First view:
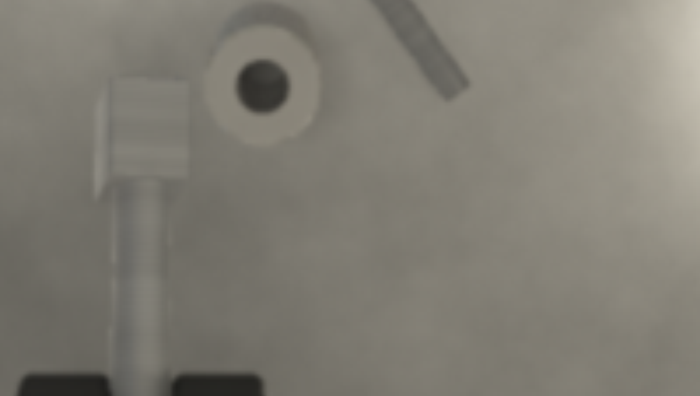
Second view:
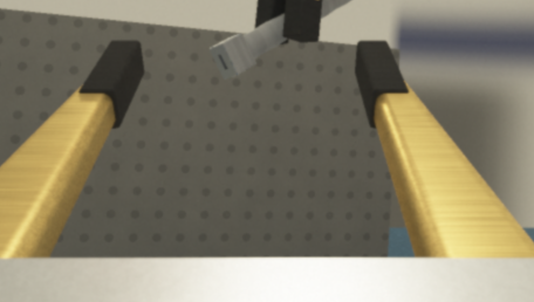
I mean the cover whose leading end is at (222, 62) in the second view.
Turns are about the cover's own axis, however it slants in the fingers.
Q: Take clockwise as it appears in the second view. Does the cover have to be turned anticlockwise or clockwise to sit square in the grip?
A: Clockwise
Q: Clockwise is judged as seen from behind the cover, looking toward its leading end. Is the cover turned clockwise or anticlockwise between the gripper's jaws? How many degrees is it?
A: Clockwise, 11.3°
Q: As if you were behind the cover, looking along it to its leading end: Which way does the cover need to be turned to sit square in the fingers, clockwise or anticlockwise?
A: Anticlockwise
